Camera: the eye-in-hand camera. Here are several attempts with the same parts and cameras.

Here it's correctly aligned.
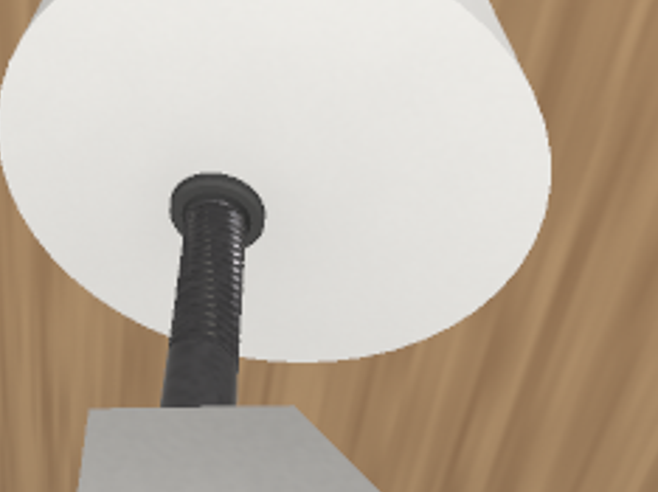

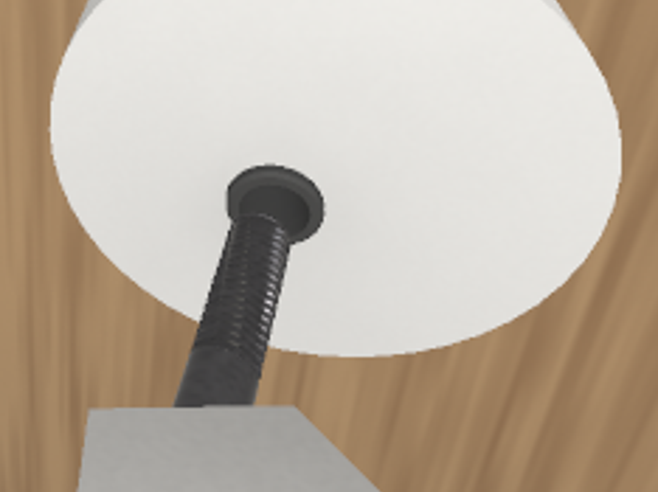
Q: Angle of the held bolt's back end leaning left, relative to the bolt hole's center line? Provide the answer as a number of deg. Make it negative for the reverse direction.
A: 9

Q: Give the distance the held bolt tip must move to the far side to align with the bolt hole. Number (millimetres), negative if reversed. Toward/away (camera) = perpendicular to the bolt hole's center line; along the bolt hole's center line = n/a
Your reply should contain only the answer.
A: -1

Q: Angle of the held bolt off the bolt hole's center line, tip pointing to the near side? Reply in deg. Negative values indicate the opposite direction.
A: -2

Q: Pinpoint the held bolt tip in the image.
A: (260, 234)

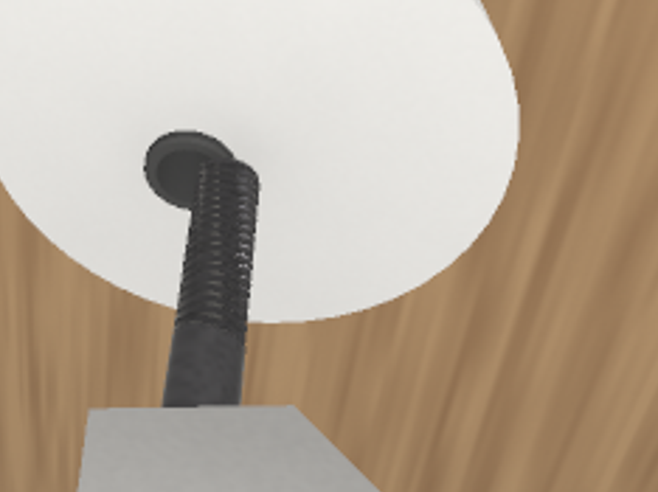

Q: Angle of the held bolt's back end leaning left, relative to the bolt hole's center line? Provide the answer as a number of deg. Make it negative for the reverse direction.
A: 1

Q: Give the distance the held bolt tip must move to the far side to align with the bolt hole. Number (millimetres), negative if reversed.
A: 3

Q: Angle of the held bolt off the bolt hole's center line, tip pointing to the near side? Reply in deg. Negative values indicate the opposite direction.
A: 12

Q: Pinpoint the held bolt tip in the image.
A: (228, 176)

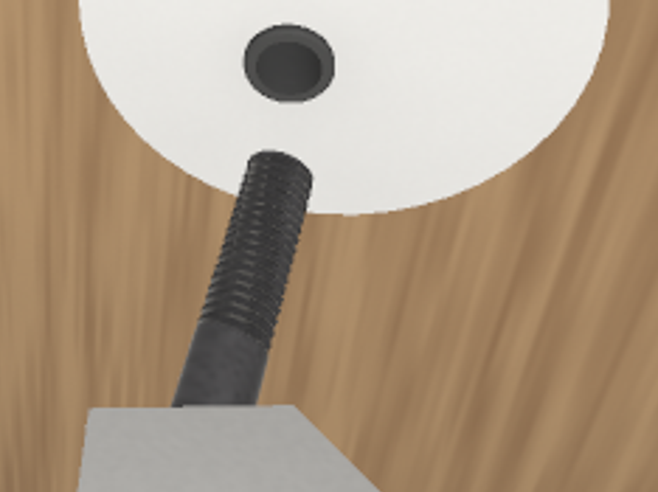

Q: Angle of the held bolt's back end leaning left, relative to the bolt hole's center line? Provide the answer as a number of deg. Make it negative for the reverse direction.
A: 13

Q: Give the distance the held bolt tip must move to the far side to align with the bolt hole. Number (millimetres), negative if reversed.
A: -1

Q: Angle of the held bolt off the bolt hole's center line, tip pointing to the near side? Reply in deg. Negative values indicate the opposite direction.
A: 16

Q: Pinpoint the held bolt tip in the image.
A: (281, 169)
